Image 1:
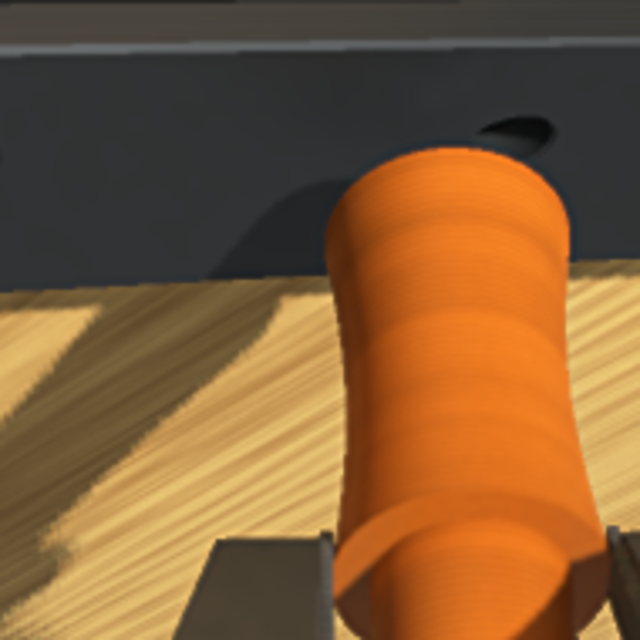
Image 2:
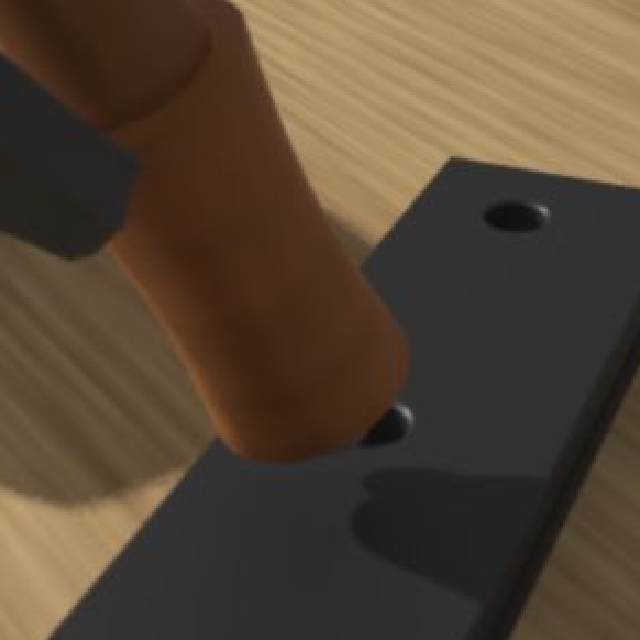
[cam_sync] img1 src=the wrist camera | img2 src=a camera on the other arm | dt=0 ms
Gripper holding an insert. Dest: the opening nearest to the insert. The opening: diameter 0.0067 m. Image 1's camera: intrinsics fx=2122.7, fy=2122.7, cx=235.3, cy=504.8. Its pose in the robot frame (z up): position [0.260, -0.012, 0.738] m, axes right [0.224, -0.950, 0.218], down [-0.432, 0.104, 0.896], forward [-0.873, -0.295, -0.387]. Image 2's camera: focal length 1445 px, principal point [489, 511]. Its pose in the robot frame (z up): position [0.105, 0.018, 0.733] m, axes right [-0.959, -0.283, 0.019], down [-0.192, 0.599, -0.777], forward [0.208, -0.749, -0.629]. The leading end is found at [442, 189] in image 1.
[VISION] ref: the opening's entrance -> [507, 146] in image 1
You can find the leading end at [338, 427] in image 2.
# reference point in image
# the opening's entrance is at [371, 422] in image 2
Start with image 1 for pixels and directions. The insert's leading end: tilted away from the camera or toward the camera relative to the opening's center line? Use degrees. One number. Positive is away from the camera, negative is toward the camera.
21
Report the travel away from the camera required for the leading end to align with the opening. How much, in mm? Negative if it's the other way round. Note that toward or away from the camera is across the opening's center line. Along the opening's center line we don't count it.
3.4
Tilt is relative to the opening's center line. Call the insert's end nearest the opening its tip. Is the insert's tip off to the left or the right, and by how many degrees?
The right, 8°
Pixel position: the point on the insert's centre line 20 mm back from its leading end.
[457, 394]
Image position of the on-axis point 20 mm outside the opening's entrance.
[586, 390]
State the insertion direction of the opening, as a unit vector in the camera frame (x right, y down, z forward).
[-0.22, -0.90, 0.39]
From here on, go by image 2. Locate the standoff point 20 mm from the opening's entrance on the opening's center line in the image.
[362, 213]
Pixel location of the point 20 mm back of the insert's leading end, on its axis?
[232, 250]
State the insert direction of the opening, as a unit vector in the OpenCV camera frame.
[-0.02, 0.78, 0.63]
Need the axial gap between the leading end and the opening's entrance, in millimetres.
3.6
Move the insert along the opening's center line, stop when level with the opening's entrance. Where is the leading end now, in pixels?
[340, 462]
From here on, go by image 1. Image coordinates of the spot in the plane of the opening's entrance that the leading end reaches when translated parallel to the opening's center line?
[429, 147]
